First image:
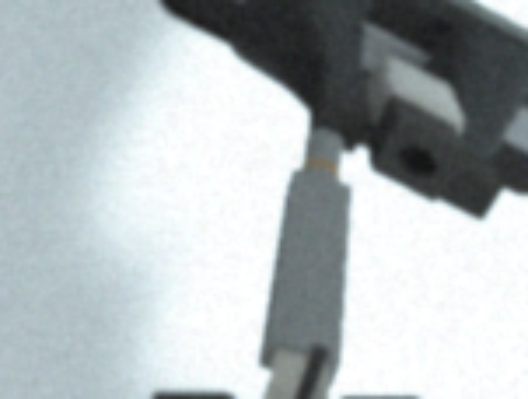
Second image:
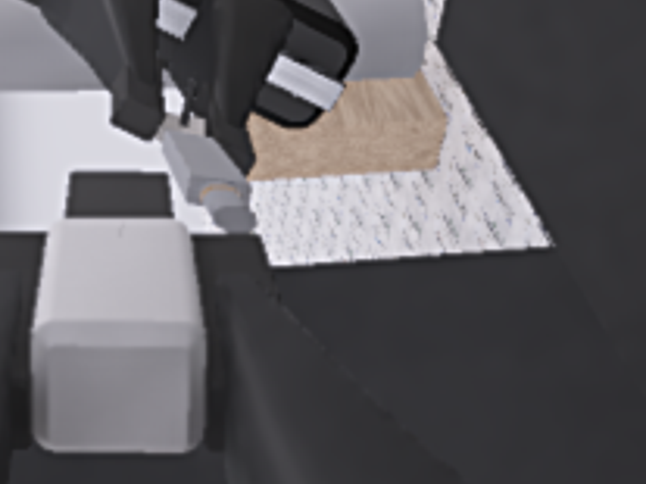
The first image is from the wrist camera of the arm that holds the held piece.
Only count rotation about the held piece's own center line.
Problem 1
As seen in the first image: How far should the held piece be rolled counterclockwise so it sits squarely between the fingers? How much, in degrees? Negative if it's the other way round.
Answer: 15
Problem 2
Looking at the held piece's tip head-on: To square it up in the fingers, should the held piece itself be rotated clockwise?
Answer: Yes
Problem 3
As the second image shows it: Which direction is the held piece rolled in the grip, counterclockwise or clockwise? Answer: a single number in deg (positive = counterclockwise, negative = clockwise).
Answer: 15
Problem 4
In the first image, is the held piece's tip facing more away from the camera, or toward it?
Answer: Away
